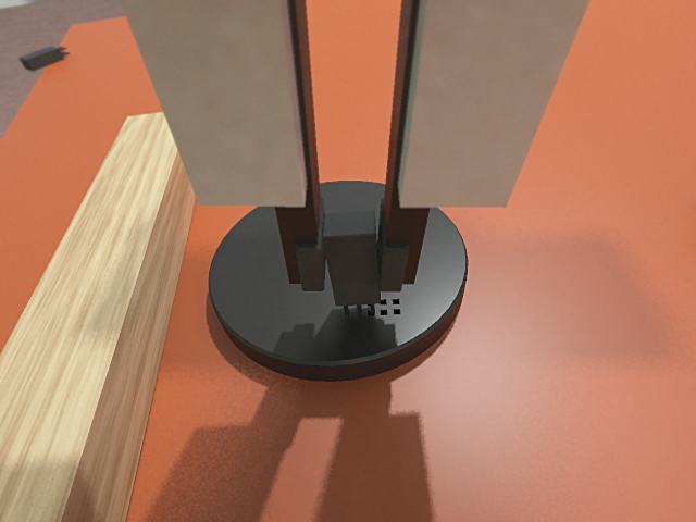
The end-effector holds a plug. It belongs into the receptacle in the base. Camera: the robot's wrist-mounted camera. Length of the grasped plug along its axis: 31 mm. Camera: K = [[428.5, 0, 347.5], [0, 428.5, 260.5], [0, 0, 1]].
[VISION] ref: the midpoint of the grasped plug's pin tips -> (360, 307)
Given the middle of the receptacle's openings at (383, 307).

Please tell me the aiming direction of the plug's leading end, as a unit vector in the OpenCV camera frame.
[0.10, 0.68, 0.72]
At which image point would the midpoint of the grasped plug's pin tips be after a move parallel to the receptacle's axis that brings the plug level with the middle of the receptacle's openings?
(360, 308)
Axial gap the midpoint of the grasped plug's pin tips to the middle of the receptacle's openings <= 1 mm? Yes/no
Yes
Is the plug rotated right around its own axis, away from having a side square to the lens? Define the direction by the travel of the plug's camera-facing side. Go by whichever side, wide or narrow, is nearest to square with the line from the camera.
No
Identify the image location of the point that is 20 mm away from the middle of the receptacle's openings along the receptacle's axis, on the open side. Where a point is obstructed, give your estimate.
(381, 253)
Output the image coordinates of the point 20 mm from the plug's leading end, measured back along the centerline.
(353, 256)
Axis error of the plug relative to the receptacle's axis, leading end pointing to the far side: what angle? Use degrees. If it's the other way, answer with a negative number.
2
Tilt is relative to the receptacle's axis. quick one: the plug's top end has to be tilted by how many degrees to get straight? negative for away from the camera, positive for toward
-2°
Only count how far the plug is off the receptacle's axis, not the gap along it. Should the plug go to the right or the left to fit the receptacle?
It should go to the right.
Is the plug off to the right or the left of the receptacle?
It's off to the left.
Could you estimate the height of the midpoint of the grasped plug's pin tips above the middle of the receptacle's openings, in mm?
0.3
